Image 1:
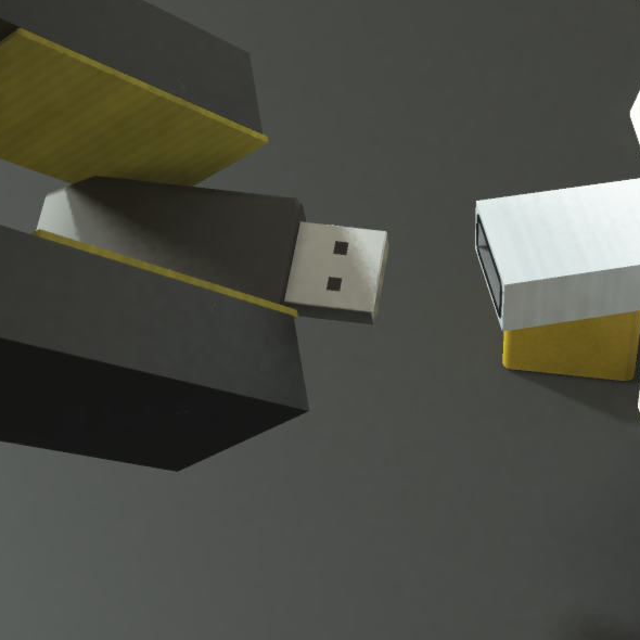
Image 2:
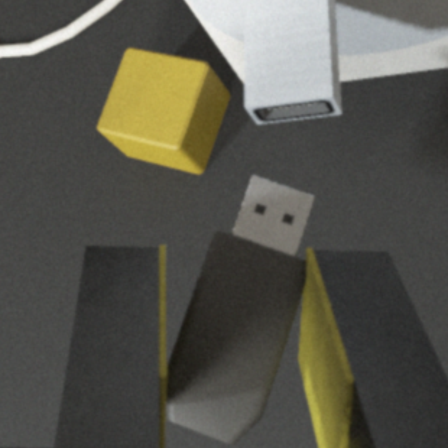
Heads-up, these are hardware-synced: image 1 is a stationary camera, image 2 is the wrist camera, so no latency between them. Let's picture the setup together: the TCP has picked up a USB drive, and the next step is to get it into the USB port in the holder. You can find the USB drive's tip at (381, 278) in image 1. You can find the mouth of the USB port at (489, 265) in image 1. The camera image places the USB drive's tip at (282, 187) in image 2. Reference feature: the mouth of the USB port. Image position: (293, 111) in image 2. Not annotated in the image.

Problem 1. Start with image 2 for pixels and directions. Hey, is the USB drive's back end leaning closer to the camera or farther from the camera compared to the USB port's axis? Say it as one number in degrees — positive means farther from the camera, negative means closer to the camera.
+4
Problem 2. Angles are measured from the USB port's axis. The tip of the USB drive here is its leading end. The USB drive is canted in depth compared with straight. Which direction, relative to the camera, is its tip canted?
Toward the camera
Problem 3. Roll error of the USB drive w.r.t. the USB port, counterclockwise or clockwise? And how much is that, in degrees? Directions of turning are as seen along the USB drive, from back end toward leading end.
Clockwise, 21 degrees
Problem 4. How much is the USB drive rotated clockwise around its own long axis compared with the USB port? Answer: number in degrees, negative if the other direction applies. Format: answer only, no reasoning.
+21
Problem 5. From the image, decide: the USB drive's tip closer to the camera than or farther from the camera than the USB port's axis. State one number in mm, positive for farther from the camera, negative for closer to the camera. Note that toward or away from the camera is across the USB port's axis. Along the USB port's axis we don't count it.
+3.3
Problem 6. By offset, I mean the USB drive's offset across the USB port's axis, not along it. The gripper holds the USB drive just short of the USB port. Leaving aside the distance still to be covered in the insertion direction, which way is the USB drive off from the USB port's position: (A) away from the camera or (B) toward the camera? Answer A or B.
A
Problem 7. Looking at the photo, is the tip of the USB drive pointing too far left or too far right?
It's pointing too far right.
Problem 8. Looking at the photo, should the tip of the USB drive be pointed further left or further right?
It should be pointed further left.
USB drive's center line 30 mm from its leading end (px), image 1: (160, 252)
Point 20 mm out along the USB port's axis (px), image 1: (338, 287)
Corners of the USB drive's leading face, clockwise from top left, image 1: (387, 230), (389, 245), (375, 325), (373, 312)
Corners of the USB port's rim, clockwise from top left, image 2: (258, 110), (324, 102), (329, 111), (264, 119)
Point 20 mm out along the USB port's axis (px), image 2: (297, 214)
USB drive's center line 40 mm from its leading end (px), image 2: (211, 397)
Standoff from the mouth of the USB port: 13.9 mm
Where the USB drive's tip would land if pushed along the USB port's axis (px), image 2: (280, 118)
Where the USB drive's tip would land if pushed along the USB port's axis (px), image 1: (483, 263)
